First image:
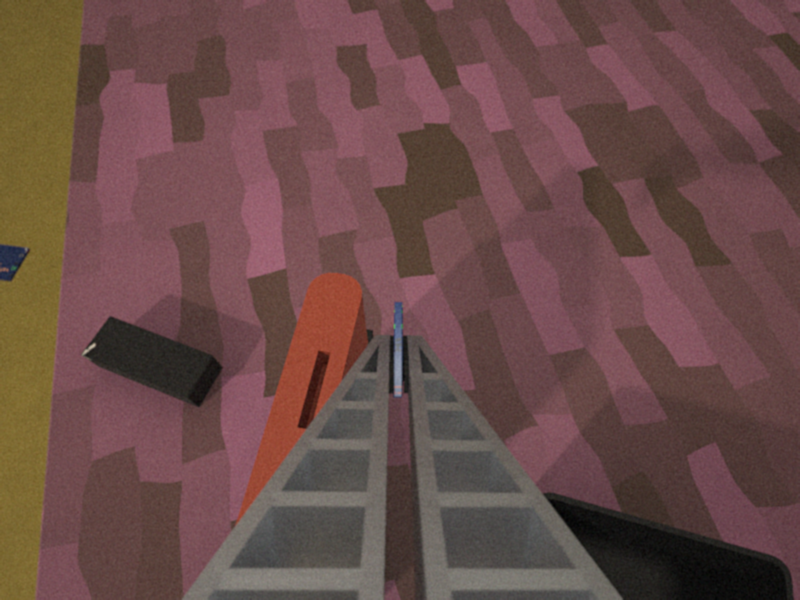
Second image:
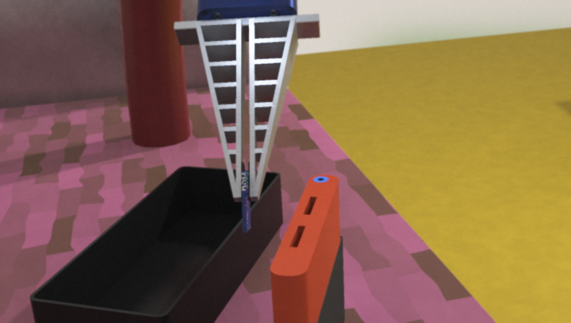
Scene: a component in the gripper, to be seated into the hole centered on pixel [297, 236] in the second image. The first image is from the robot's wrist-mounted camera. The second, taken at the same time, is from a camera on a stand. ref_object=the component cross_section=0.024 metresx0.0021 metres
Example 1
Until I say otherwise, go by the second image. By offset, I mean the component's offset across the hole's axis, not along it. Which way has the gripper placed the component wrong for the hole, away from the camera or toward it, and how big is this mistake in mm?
Toward the camera, 6.6 mm.
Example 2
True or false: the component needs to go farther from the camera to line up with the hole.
True
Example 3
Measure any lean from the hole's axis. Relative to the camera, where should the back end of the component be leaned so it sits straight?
Toward the camera
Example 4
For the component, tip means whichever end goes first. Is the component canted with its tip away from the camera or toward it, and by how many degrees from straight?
Tip toward the camera, 19.8°
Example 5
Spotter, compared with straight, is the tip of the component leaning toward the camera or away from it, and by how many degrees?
Toward the camera, 19.8°
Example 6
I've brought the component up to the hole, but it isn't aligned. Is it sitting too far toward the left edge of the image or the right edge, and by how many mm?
The left edge, 27.9 mm
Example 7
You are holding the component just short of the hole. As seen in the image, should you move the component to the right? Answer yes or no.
Yes
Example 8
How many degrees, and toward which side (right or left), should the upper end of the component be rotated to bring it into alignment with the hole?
2.5° to the left
